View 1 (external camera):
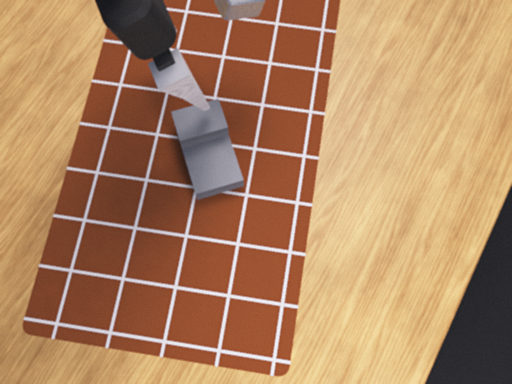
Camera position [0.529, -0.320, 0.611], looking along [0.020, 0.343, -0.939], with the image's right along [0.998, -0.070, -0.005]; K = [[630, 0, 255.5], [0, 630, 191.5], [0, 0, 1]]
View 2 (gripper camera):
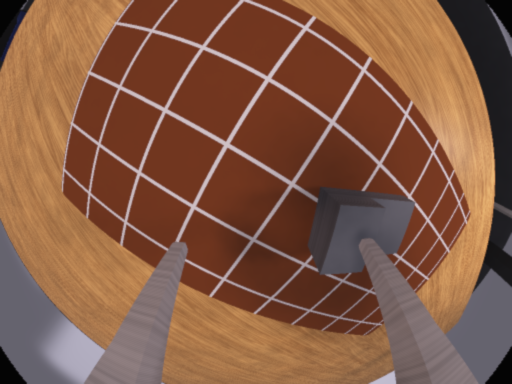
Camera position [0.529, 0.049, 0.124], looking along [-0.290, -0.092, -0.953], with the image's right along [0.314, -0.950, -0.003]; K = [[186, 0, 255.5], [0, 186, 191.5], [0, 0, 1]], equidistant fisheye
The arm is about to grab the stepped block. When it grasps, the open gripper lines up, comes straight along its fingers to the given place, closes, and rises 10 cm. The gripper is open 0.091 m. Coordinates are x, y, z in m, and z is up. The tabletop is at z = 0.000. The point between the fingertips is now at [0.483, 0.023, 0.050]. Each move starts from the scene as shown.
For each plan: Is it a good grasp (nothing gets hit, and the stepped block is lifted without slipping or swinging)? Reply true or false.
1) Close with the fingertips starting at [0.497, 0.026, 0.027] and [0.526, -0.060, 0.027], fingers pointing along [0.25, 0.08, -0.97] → true
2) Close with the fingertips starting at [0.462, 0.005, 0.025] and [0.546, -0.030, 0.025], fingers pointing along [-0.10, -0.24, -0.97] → false
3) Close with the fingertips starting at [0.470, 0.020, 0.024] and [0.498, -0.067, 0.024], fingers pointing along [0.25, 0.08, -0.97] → true
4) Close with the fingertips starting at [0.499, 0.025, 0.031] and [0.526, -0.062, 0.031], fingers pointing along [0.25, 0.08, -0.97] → true
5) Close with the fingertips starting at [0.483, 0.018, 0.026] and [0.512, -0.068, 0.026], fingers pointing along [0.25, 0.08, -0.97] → true
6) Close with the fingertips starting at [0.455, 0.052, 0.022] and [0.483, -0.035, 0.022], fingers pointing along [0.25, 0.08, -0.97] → false
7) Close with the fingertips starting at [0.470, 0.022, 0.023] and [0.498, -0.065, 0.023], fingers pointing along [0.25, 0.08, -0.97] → true
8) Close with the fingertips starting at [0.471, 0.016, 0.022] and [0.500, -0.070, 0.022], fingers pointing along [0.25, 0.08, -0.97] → true
